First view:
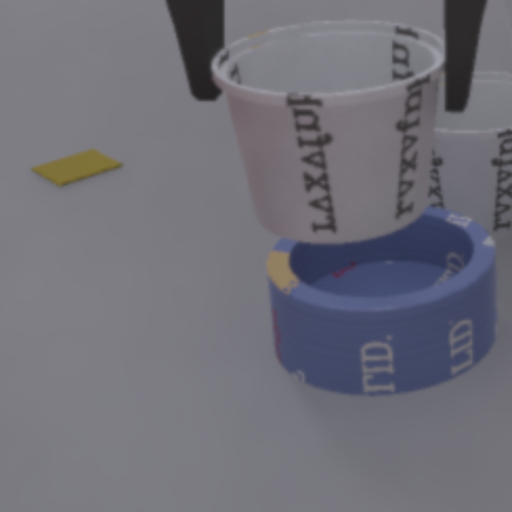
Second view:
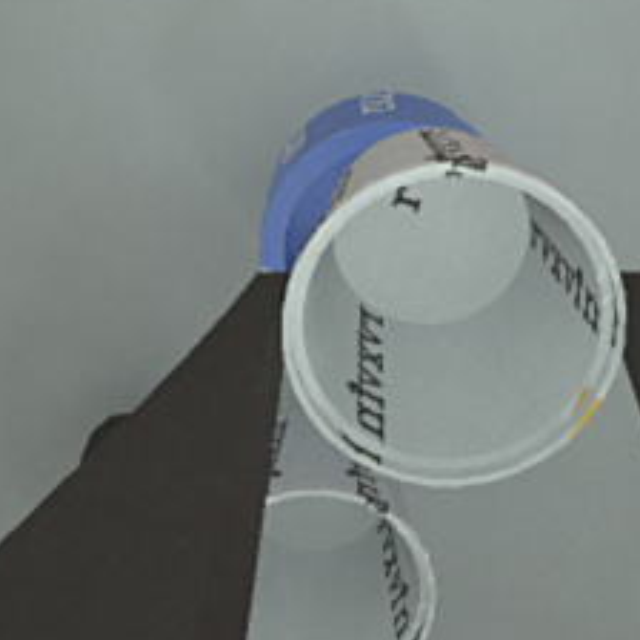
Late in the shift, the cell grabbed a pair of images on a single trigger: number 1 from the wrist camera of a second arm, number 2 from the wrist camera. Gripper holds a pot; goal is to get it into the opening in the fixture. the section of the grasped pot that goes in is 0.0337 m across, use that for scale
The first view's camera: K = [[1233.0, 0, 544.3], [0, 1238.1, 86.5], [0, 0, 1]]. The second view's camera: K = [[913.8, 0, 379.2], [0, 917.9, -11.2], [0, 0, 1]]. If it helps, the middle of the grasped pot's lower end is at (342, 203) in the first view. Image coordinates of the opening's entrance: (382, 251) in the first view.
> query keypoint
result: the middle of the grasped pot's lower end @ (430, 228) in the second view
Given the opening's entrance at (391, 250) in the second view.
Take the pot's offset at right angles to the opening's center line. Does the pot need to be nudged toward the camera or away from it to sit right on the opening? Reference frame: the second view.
Away from it
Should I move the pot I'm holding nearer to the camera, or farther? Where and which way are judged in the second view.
I should move it farther.
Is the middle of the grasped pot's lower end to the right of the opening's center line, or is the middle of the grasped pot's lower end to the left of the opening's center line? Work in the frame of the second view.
right
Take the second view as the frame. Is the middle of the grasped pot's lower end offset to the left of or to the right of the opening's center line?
right
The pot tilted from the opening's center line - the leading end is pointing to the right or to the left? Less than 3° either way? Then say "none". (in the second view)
none
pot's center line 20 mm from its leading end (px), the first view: (335, 109)
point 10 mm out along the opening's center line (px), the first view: (379, 208)
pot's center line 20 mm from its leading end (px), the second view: (445, 287)
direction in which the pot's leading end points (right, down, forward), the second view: [-0.05, -0.15, 0.99]
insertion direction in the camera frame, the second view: [-0.05, -0.16, 0.99]
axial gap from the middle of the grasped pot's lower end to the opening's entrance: 16.2 mm
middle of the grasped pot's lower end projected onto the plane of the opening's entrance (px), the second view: (421, 190)
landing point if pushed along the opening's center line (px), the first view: (347, 277)
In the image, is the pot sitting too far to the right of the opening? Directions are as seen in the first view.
No
